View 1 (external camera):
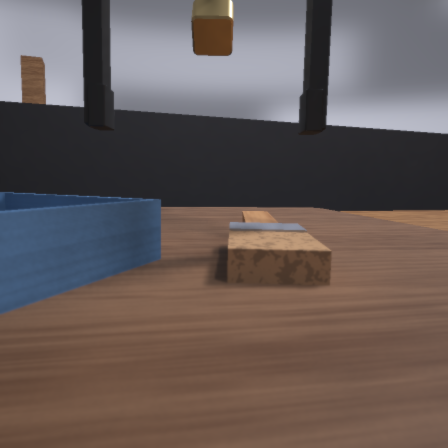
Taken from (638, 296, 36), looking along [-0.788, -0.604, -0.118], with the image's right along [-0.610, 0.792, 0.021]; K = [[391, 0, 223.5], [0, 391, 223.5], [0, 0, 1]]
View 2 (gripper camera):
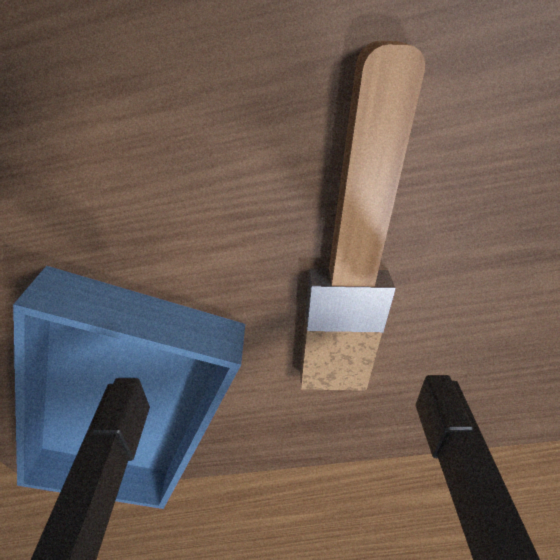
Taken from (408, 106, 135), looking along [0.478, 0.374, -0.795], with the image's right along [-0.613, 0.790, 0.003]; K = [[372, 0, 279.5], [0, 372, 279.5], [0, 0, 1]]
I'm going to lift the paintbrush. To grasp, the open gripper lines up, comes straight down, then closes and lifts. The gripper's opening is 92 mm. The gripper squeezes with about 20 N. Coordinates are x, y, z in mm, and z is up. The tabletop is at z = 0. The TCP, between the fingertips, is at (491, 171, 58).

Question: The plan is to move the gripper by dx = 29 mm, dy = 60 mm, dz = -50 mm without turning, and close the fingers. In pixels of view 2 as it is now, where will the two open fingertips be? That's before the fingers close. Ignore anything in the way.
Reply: (251, 381) and (421, 380)

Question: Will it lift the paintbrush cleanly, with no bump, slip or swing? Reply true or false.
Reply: true

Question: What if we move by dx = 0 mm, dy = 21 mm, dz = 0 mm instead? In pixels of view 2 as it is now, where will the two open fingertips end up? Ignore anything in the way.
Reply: (199, 414) and (457, 412)

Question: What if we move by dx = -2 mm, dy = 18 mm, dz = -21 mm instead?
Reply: (204, 363) and (437, 361)

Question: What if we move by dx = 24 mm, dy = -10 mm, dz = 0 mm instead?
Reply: (89, 414) and (347, 412)

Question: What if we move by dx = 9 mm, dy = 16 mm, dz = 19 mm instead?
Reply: (162, 475) and (448, 473)

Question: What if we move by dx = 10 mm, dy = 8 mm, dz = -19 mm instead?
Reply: (167, 371) and (398, 369)

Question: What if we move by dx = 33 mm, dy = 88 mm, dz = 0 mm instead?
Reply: (289, 497) and (486, 496)

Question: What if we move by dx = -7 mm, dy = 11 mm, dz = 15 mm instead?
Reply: (176, 435) and (477, 433)

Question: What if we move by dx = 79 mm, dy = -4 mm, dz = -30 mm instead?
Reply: (85, 416) and (270, 414)
